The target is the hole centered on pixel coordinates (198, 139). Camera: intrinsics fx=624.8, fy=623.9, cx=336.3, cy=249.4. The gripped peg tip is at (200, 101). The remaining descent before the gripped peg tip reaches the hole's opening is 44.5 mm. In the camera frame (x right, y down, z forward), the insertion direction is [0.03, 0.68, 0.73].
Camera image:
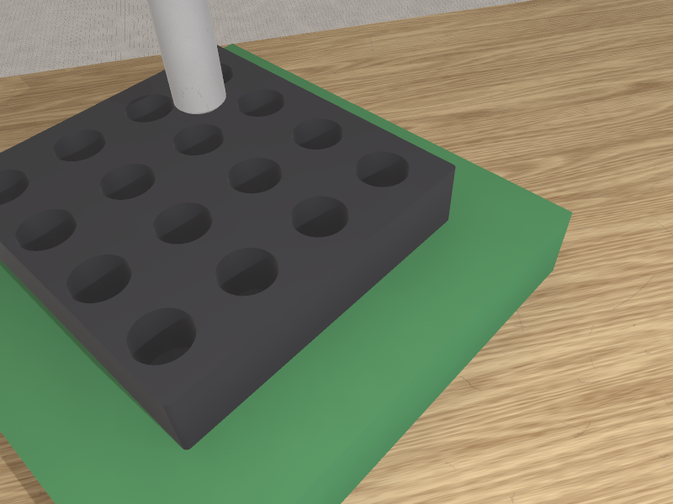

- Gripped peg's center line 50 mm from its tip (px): (180, 9)
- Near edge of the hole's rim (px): (202, 154)
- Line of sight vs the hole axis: 54.5°
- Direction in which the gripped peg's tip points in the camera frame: [0.03, 0.68, 0.73]
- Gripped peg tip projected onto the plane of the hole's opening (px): (215, 167)
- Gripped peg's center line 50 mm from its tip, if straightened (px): (180, 9)
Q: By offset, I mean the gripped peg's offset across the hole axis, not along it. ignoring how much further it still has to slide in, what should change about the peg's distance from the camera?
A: make it farther
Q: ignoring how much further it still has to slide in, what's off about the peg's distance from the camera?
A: it's too close
